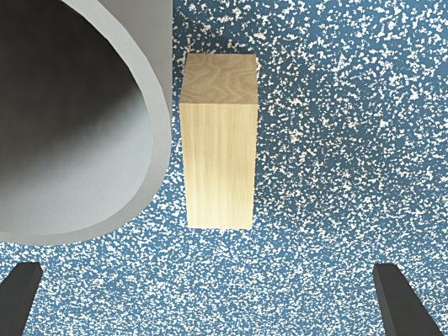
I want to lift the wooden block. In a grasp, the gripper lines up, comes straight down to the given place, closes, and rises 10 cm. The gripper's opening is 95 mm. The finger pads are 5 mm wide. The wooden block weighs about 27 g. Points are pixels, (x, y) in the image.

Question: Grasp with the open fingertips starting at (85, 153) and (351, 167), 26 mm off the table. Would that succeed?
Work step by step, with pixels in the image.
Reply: Way in: clear.
The fingers overlap it by 7 mm from their tips.
Width at the pads: 24 mm
Once gripped, the pads press on it head-on.
Weight: about 27 g
Center of mass: (220, 144), 0 mm horizontally from the middle of where it's gripped
The pads can hold that.
Answer: Yes
